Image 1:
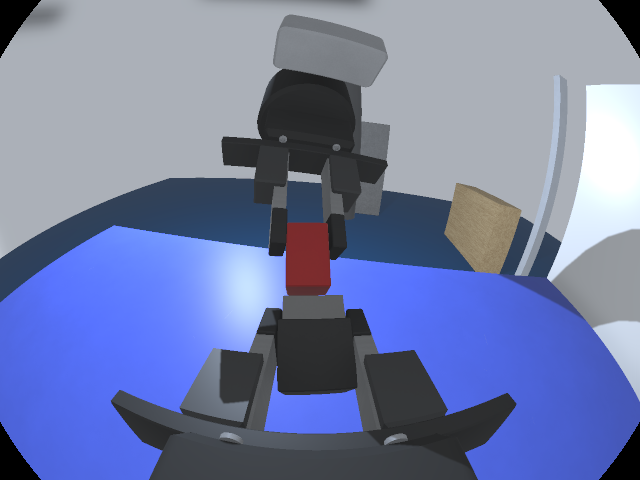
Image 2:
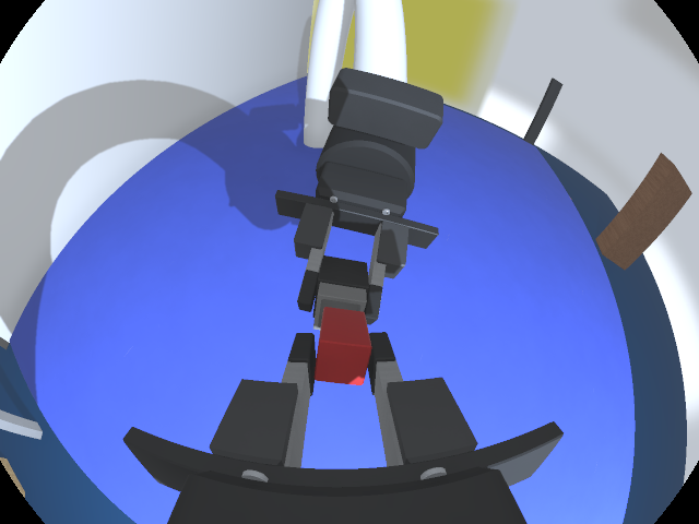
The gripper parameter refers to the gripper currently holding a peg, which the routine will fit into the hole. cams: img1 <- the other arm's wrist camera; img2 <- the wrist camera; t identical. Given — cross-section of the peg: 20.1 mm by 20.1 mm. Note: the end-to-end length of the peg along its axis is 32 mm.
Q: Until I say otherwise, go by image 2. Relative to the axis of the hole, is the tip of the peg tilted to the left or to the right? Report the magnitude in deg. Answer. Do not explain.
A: Left, 1.6°
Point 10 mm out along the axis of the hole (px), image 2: (337, 330)
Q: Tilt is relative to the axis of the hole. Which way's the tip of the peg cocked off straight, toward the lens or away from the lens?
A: Away
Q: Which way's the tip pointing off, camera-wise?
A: Away from the camera.
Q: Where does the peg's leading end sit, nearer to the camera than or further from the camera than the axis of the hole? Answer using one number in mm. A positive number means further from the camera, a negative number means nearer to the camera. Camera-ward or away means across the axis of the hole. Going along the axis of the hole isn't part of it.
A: -0.5
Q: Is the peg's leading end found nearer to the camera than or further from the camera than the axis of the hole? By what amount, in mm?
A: Nearer, 0.5 mm
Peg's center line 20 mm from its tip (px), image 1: (306, 252)
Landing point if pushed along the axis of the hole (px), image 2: (342, 316)
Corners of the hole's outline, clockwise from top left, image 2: (321, 298), (361, 304), (353, 332), (317, 327)
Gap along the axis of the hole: 8.1 mm
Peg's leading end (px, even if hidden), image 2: (341, 326)
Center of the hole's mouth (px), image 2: (338, 316)
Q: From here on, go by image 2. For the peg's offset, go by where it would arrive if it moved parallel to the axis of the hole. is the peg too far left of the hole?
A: no
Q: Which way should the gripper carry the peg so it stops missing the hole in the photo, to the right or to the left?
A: It should carry it to the left.
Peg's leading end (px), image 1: (307, 291)
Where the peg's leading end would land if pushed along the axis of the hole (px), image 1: (308, 306)
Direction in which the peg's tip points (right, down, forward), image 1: [0.04, 0.90, -0.43]
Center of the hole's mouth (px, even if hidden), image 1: (311, 307)
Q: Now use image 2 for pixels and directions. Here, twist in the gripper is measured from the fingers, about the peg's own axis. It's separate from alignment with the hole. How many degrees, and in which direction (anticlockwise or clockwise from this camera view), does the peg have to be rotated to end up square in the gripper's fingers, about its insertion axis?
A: 9.0°, anticlockwise
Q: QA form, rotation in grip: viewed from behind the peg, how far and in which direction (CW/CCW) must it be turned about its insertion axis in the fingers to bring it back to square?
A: 9.0° CCW
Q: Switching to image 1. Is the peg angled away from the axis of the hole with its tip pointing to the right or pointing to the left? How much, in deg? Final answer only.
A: Left, 0.8°
